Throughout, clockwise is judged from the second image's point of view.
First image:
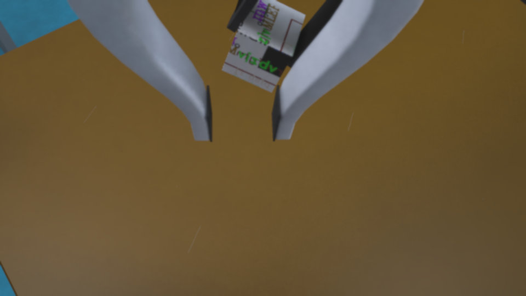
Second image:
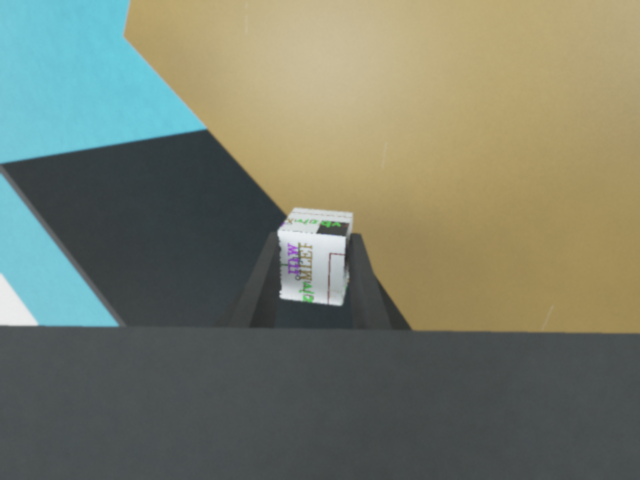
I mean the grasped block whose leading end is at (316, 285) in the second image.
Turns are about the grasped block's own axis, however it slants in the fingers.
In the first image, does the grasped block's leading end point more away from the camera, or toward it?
Toward
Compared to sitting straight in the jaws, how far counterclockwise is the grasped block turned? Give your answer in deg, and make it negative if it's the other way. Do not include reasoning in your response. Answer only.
-10
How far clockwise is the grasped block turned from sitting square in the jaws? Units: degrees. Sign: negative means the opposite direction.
+10
